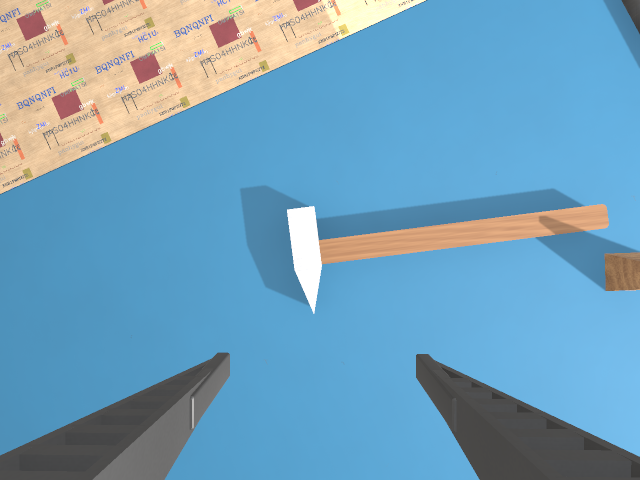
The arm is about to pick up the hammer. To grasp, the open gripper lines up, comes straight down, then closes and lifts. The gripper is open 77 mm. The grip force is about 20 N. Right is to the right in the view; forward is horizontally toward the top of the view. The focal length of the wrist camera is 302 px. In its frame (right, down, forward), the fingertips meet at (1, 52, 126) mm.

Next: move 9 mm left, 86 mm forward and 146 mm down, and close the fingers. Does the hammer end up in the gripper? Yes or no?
No

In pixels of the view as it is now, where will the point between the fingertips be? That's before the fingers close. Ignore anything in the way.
(313, 202)

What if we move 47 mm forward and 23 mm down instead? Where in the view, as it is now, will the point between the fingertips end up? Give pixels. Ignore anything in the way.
(322, 250)

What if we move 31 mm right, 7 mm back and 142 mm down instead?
(357, 306)
